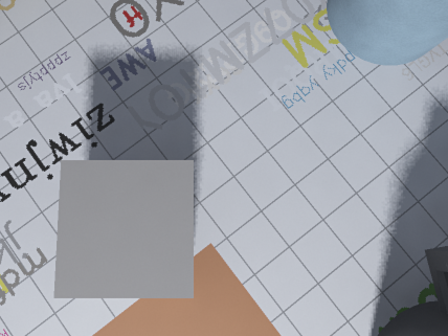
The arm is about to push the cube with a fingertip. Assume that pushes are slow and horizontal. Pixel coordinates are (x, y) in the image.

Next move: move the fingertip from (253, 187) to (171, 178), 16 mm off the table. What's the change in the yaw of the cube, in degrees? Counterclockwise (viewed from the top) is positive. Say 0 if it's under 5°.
35
